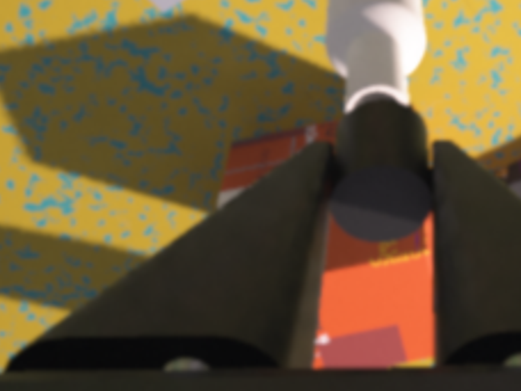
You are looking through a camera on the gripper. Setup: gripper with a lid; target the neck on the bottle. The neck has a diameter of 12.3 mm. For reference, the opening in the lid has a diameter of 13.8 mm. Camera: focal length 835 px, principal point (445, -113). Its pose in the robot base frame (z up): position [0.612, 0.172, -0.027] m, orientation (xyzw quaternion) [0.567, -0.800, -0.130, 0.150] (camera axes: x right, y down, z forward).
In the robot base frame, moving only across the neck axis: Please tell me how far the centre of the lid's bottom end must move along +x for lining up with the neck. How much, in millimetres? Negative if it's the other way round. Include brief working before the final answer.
Move right ≈ -0.8 mm, along [-0.32, -0.95, 0.00]
Move farther from the camera ≈ 5.1 mm, along [-0.95, 0.32, 0.00]
x: -0.8 × -0.32 + 5.1 × -0.95 = -4.6 mm
Final answer: -4.6
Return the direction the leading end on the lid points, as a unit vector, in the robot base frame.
[0.03, -0.04, -1.00]
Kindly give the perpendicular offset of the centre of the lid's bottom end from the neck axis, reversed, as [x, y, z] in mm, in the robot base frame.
[-4.5, 2.4, 0.0]
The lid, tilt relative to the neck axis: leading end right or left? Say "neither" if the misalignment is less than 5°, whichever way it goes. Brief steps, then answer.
Leading end at (382, 134)
10 mm back along its center line: (381, 175)
If it were straight, that would be at (383, 173)
The difference has a component of 1.8 px left
At about 6.02 px/mm, that's 1.8 / 6.02 = 0.3 mm
Its rear end leans asin(0.3 / 10) = 2° that way, so its leading end points right
Final answer: neither
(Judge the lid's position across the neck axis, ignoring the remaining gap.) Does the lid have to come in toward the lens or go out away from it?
out
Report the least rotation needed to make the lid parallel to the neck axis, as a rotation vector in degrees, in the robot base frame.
[2, 1, 0]
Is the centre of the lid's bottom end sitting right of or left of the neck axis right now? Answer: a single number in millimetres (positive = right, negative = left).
0.8
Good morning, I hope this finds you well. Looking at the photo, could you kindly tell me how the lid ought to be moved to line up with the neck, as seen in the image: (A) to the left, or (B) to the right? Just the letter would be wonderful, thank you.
A
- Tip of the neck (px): (376, 112)
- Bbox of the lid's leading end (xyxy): [335, 97, 427, 170]
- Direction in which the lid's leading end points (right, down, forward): [-0.06, -0.41, 0.91]
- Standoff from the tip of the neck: 13.1 mm
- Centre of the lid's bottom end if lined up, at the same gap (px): (378, 157)
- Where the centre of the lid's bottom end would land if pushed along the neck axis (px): (380, 90)
